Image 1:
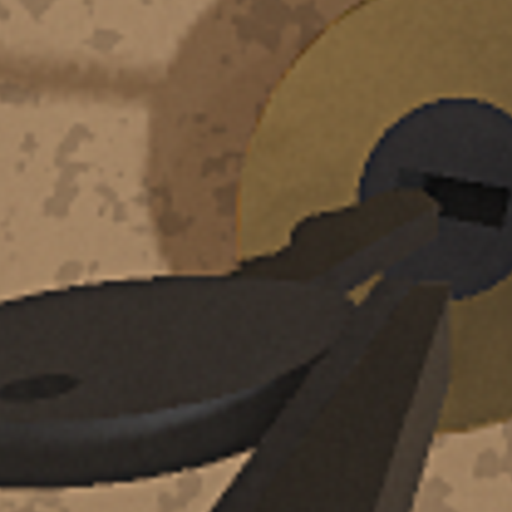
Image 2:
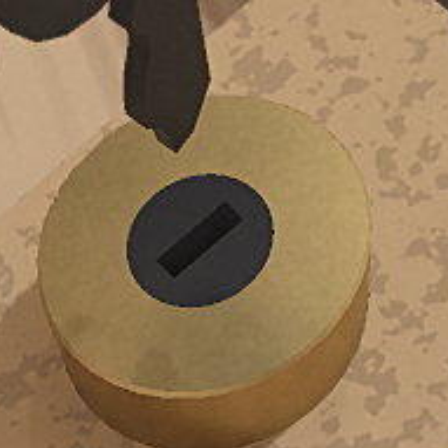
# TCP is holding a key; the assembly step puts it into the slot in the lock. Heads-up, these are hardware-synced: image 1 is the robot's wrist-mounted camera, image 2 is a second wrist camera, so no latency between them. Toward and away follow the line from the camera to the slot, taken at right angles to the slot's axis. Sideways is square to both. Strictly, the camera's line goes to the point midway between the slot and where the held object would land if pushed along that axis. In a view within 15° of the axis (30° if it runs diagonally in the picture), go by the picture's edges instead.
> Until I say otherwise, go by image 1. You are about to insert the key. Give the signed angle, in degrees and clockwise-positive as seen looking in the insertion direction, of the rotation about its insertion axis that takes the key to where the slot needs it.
+10.1°
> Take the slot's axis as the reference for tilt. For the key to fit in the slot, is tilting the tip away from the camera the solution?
Yes
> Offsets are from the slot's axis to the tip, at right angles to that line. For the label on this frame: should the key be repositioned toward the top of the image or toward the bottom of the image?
Bottom
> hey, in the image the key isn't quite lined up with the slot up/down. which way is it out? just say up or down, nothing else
up
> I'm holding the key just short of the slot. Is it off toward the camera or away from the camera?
It's off toward the camera.
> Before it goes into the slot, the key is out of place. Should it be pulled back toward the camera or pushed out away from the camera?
Pushed out
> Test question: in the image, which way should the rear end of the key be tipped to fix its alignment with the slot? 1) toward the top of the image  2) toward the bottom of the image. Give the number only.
1
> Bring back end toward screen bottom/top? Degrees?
Toward screen top, 1.9°
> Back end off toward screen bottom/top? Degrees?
Toward screen bottom, 1.9°
